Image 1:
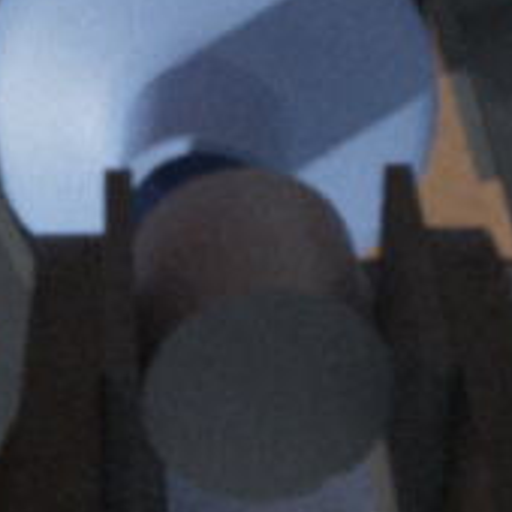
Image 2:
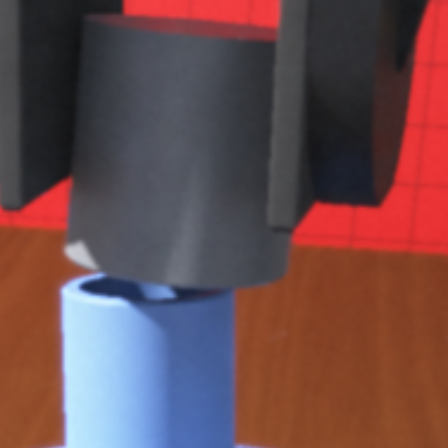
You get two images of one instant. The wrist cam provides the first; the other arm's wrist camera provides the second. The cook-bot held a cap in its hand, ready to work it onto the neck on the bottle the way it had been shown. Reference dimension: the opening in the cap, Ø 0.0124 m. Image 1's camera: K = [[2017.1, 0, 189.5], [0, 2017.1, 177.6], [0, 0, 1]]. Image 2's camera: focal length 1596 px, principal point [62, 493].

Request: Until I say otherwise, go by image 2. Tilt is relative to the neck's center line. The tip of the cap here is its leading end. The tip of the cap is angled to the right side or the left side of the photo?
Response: It is angled to the left side.
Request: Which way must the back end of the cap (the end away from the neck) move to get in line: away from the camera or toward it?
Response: Away from the camera
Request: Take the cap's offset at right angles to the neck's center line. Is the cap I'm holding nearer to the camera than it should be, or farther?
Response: It's nearer than it should be.
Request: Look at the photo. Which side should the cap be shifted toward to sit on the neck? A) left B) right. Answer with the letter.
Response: A
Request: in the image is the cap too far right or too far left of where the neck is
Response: too far right
